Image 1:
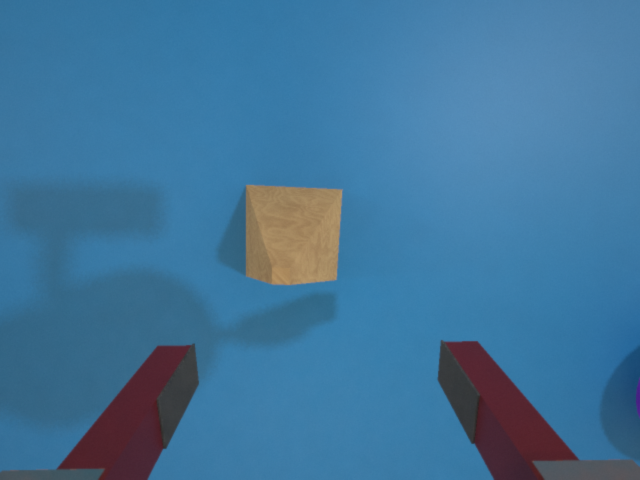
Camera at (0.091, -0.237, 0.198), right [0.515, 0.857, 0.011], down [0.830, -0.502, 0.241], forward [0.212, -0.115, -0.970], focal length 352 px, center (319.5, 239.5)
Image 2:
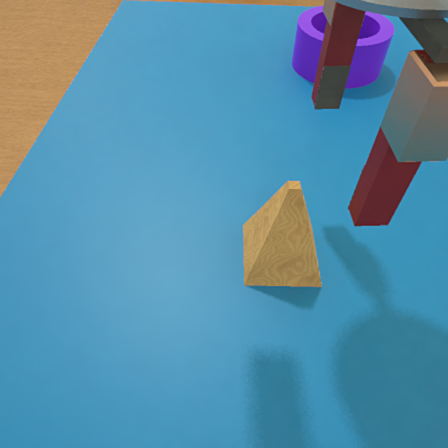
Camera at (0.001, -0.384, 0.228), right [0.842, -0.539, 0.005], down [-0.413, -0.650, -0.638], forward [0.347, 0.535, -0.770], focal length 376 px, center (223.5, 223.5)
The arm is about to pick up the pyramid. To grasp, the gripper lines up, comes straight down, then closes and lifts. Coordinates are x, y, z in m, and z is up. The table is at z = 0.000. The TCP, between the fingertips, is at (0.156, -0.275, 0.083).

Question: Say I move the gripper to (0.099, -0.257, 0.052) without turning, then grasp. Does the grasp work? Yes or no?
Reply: No

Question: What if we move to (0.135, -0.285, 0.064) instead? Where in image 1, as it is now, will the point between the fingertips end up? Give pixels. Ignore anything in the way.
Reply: (270, 308)

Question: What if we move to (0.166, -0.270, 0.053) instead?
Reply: (338, 334)

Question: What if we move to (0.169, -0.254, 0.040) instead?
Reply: (368, 310)

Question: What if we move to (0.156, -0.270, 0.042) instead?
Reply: (327, 306)
